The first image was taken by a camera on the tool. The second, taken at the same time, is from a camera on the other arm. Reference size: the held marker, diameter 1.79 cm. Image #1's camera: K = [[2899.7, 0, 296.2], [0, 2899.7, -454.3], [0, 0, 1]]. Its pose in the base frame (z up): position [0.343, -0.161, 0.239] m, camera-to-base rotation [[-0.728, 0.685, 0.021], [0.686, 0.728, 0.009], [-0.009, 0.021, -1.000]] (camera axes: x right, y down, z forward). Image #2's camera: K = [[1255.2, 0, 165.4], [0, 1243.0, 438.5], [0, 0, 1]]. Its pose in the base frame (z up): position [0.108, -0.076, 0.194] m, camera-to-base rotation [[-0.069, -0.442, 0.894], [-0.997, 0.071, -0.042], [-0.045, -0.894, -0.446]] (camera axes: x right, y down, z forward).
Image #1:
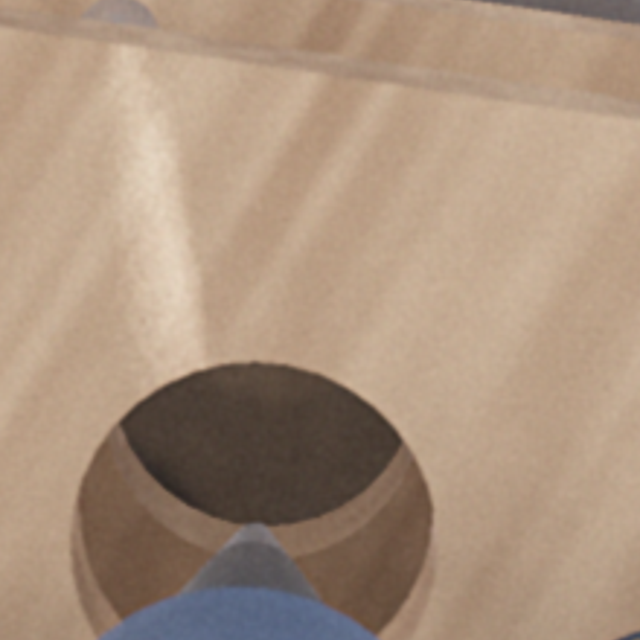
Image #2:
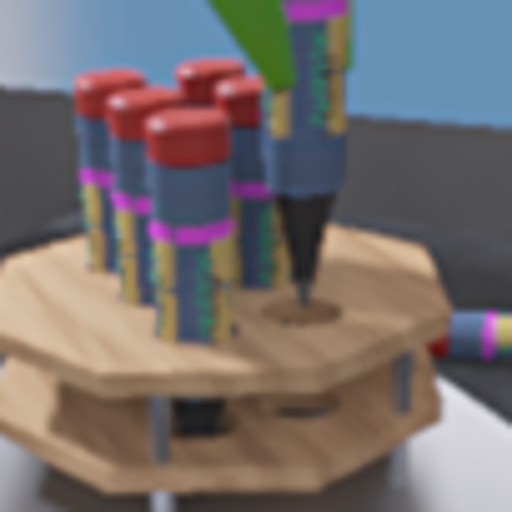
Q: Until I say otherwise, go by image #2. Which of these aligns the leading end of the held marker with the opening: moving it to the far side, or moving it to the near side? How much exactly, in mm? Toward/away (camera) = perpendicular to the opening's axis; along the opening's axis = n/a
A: Far side, 0.4 mm
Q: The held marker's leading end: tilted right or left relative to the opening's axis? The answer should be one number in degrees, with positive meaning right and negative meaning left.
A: 0
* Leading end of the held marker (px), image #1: [254, 539]
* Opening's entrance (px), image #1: [253, 544]
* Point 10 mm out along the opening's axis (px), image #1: [249, 618]
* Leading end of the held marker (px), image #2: [304, 308]
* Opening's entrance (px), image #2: [302, 311]
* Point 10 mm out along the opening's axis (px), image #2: [302, 271]
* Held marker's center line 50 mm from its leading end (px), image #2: [305, 94]
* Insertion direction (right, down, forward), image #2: [0.04, 0.89, 0.45]
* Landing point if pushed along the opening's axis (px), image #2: [304, 312]
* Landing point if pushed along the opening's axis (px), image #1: [255, 531]
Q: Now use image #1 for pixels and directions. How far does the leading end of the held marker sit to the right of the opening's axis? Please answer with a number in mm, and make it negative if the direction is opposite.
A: 0.0
